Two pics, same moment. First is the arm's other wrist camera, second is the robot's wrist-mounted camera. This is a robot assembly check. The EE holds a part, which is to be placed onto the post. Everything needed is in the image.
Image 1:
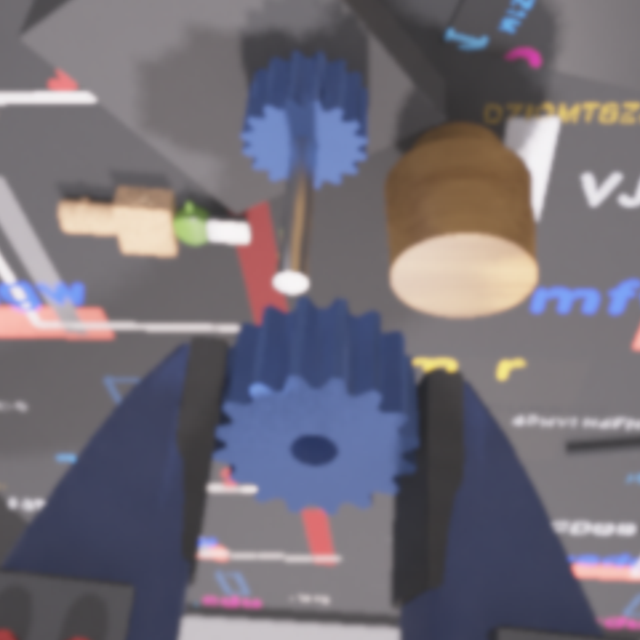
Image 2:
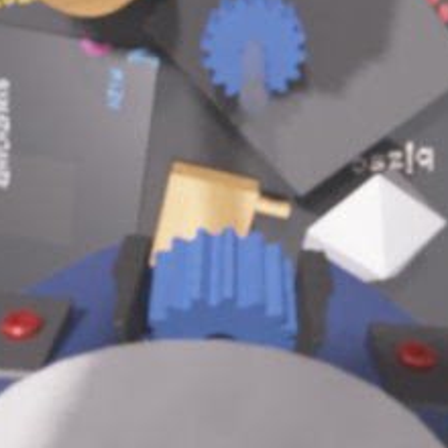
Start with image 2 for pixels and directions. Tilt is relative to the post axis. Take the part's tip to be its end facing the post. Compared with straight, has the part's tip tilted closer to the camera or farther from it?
Closer to the camera.
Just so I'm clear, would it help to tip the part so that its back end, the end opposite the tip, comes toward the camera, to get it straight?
Yes
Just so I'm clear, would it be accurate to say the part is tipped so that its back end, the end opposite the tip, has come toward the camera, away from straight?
No
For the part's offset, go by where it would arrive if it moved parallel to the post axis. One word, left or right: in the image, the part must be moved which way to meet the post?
right
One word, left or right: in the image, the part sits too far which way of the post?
left
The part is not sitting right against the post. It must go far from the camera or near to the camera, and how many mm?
Near to the camera, by 25.6 mm.
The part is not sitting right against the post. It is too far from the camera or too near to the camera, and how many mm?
Too far from the camera, by 25.6 mm.
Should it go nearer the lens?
Yes
